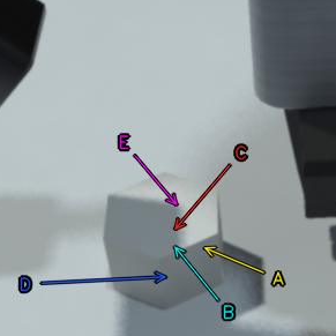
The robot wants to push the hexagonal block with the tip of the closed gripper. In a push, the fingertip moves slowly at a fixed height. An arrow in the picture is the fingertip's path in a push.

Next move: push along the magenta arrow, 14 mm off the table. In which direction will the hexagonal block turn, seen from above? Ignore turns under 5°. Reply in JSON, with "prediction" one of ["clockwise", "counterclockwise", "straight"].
{"prediction": "clockwise"}
